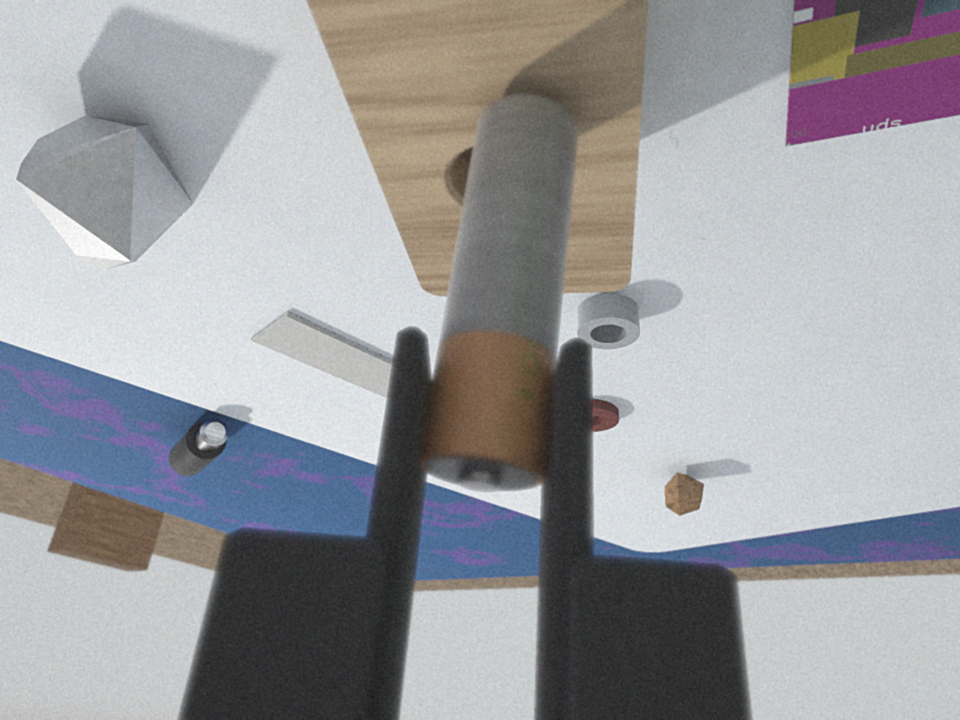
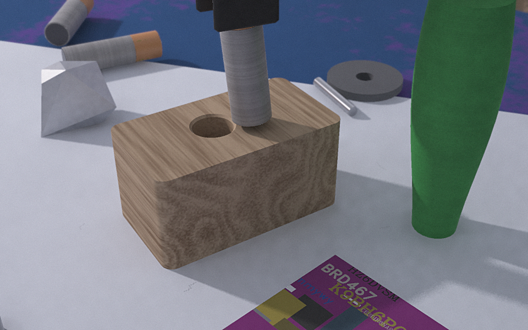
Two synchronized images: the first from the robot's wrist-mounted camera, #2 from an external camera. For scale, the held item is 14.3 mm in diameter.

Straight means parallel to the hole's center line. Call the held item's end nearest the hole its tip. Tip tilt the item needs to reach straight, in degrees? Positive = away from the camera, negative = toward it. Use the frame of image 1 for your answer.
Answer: +4.6°
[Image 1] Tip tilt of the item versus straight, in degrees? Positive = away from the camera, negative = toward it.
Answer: -4.6°
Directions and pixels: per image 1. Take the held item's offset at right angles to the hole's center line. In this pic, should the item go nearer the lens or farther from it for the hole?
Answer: Farther
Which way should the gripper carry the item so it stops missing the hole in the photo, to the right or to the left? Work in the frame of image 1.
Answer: It should carry it to the left.
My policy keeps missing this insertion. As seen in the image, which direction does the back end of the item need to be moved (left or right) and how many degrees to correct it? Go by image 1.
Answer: Right, 3.5 degrees
